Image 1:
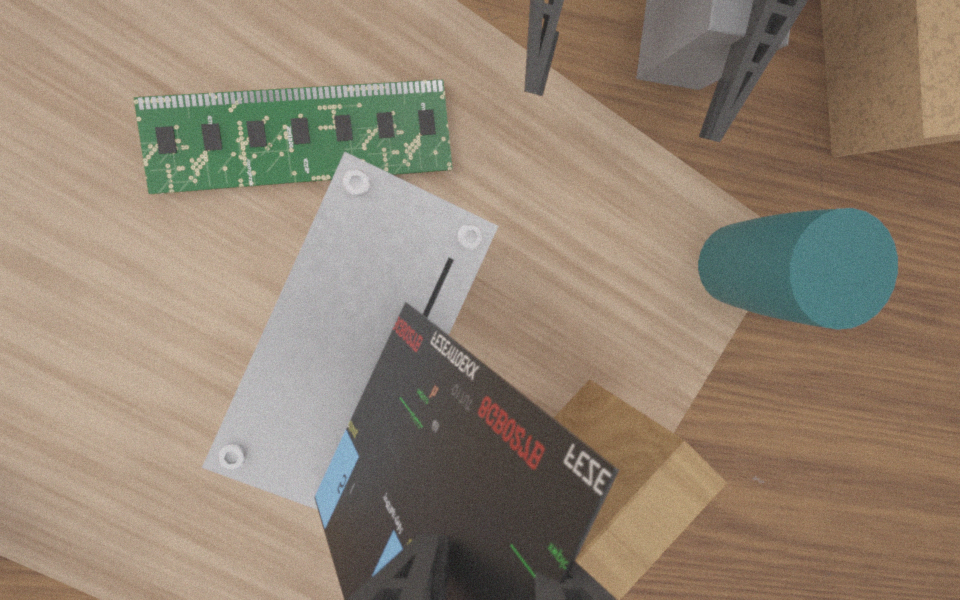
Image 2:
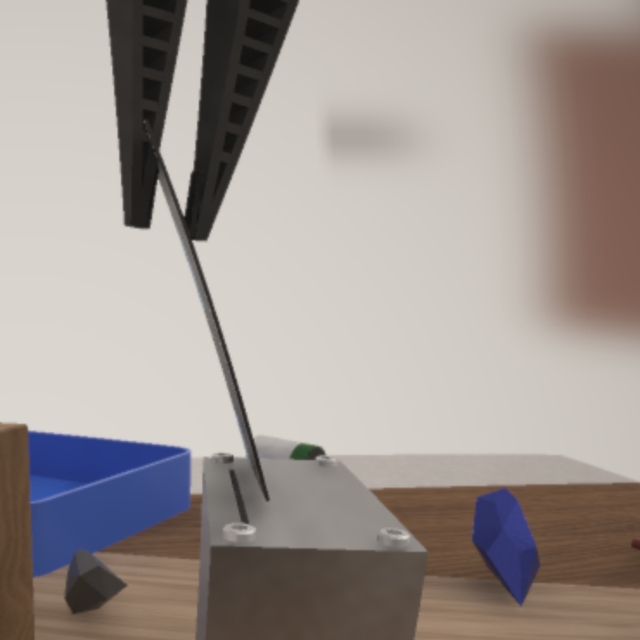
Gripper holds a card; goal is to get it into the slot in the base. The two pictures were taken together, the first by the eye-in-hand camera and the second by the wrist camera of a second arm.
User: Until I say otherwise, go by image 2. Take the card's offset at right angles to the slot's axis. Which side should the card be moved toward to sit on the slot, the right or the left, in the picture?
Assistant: left

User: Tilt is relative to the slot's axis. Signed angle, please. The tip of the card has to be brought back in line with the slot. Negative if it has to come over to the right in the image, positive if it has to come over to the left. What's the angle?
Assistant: 17°

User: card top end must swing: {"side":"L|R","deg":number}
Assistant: {"side":"R","deg":17}

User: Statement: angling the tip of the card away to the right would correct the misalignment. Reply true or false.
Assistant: false

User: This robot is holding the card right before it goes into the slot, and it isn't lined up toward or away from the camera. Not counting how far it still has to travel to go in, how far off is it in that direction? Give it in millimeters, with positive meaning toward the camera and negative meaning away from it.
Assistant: -15 mm

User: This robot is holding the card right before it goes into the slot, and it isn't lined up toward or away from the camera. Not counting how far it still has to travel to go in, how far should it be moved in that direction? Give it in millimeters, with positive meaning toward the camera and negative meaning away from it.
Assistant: +15 mm

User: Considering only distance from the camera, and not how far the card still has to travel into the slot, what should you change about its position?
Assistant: Move it closer to the camera
